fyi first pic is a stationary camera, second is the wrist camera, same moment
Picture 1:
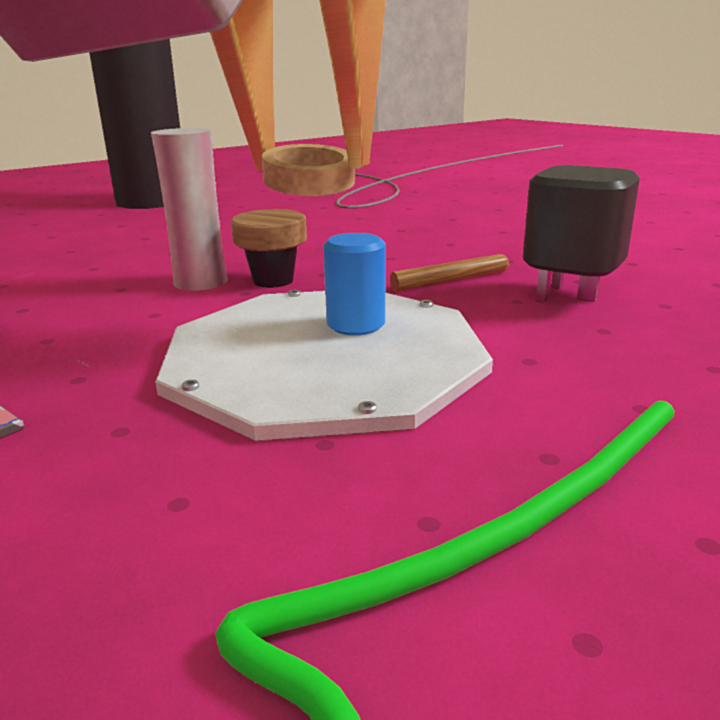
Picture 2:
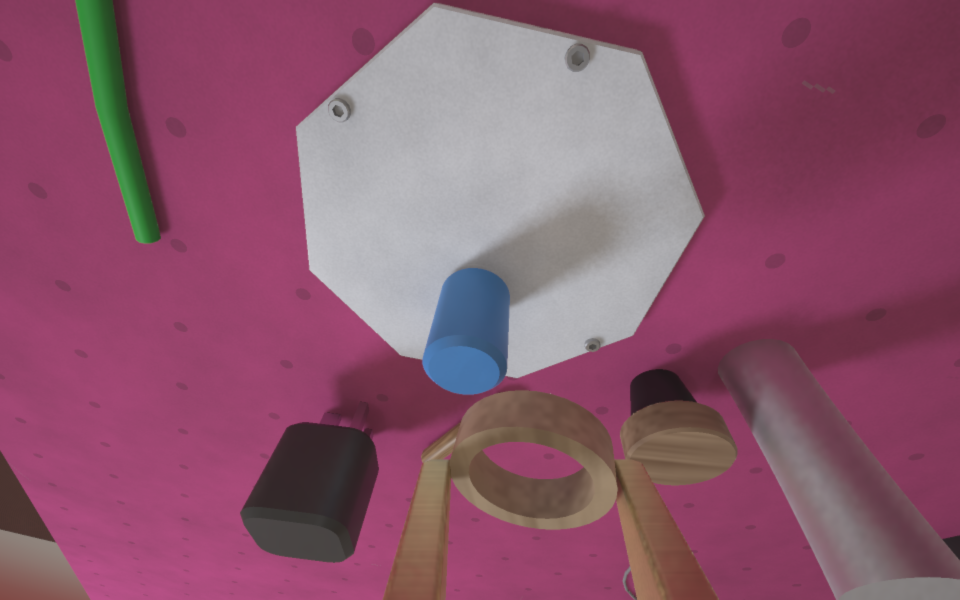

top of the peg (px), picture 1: (354, 239)
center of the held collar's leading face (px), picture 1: (309, 181)
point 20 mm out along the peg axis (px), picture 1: (352, 184)
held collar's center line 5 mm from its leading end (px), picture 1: (309, 167)
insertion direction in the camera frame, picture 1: [0.02, 0.91, 0.42]
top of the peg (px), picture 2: (463, 371)
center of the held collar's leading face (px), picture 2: (533, 444)
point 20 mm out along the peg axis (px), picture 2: (453, 439)
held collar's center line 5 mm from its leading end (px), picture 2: (531, 464)
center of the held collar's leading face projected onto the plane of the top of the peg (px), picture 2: (531, 374)
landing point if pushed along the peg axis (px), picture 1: (311, 234)

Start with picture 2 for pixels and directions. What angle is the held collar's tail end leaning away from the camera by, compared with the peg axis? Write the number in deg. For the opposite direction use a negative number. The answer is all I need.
-4.6

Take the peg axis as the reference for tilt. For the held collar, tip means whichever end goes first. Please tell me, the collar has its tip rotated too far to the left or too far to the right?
Too far to the right.

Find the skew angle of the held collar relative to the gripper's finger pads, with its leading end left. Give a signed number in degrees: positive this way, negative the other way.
-11.3

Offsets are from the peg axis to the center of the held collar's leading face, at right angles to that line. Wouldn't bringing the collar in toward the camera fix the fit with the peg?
No

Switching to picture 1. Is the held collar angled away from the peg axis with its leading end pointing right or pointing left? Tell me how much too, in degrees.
left, 3.0°

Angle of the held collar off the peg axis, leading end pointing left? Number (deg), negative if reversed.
3.0
